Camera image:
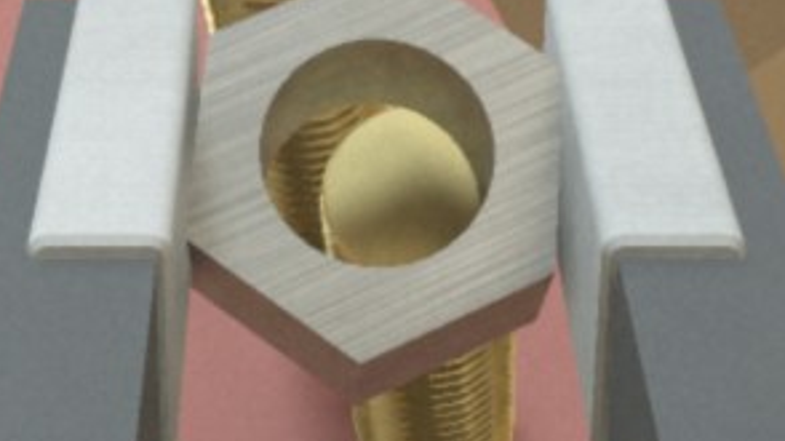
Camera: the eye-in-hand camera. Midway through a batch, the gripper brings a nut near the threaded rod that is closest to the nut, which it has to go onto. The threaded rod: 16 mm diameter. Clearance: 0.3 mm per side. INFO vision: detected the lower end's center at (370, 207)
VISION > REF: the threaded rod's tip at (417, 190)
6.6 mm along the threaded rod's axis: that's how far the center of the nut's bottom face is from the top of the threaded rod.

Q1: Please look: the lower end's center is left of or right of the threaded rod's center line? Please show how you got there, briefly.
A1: Lower end at (370, 207), threaded rod at (417, 190)
Gap along the axis ≈ 6.6 mm
Pushed straight on, it lands at (374, 242)
Its miss has a component of 47.8 px left
Scale that way ≈ 12.69 px/mm
Offset = 47.8 / 12.69 = 3.8 mm
Answer: left

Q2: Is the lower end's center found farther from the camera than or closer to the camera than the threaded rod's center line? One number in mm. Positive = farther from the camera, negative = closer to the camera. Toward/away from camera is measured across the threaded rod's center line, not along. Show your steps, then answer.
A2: Lower end at (370, 207), threaded rod at (417, 190)
Gap along the axis ≈ 6.6 mm
Pushed straight on, it lands at (374, 242)
Its miss has a component of 48.1 px closer to the camera
Scale that way ≈ 11.96 px/mm
Offset = 48.1 / 11.96 = 4.0 mm
Answer: -4.0

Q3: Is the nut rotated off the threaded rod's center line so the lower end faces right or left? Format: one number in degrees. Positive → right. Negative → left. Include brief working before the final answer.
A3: Lower end at (370, 207)
10 mm back along its center line: (375, 166)
If it were straight, that would be at (364, 150)
The difference has a component of 9.9 px right
At about 13.9 px/mm, that's 9.9 / 13.9 = 0.7 mm
Its top leans asin(0.7 / 10) = 4° that way, so its lower end points left
Answer: -4

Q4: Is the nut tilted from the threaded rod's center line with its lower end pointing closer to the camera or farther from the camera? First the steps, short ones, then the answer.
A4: If it were straight, the nut would be seen about 24° from end-on
It's seen about 17° from end-on
Its top leans 24 - 17 = 7° closer to the camera, so its lower end points farther from the camera
Answer: farther

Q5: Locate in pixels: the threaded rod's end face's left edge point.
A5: (327, 198)

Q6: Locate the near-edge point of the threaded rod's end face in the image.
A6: (426, 277)

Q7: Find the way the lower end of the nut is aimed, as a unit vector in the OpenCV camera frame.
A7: [-0.01, 0.50, 0.87]
